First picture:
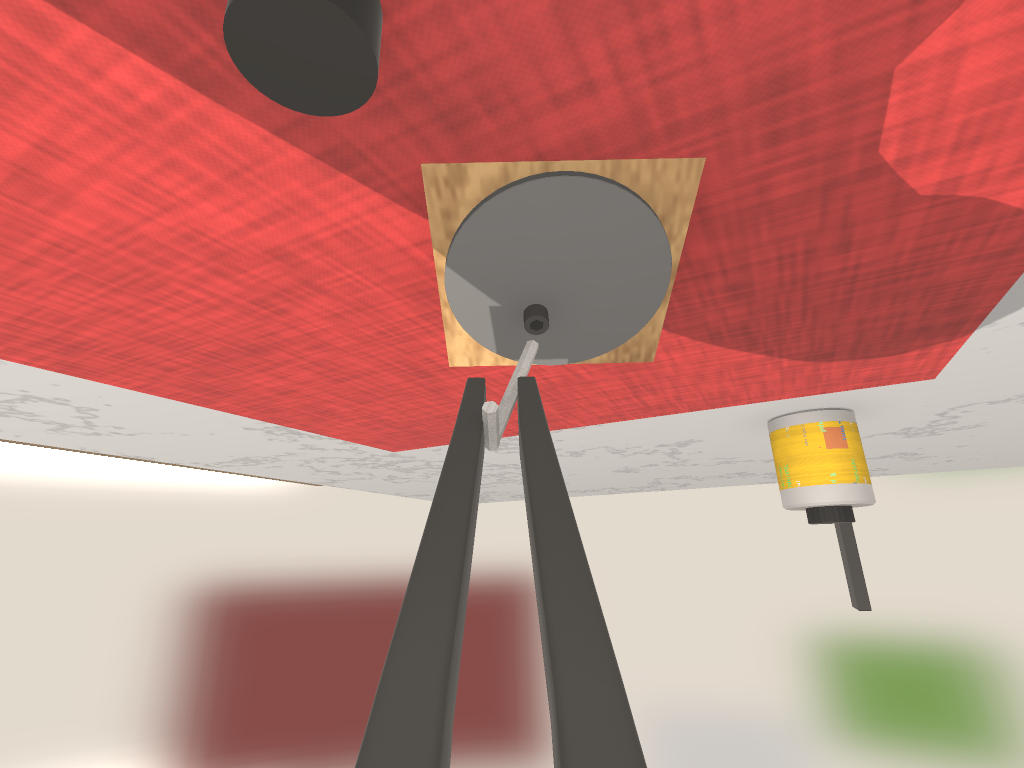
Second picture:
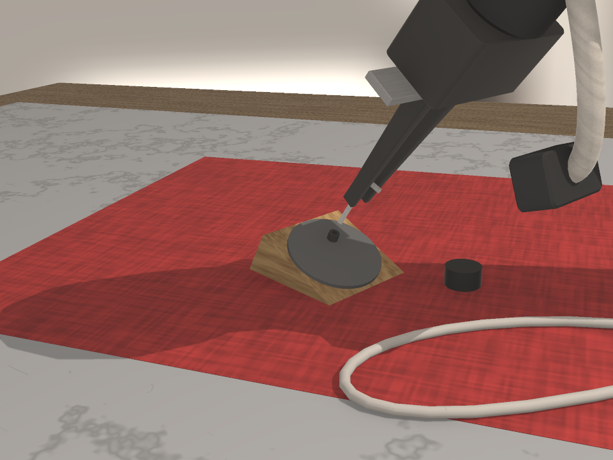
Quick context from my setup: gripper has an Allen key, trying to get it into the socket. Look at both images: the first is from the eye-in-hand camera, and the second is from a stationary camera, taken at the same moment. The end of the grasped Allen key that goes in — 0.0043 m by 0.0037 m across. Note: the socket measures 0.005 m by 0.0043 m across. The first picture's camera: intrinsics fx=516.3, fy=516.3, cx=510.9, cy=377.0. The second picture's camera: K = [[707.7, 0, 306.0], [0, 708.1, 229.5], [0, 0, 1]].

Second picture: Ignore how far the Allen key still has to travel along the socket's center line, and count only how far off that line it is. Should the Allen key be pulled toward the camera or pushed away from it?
pulled
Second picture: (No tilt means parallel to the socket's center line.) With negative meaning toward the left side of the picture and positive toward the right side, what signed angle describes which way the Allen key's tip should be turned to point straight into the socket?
+11°
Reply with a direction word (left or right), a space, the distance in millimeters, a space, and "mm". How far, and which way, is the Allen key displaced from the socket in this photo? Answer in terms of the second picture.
right 0.9 mm
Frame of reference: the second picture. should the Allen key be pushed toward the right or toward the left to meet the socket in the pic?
toward the left
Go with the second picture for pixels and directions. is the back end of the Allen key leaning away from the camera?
yes
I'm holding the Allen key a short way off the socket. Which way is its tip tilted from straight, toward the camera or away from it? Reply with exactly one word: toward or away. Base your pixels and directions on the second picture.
toward
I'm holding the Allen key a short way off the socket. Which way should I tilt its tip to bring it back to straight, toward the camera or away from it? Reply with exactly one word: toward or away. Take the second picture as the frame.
away
